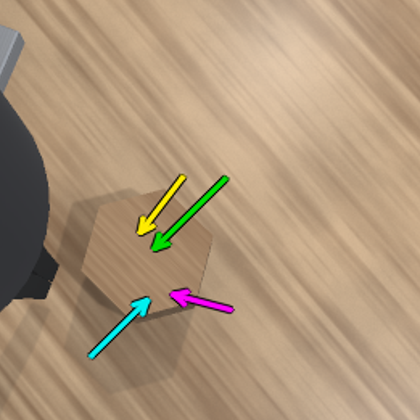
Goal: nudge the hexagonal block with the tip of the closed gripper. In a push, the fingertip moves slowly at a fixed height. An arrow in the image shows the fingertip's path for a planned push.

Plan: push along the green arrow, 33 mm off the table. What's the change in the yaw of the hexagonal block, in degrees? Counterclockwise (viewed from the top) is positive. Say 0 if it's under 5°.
0
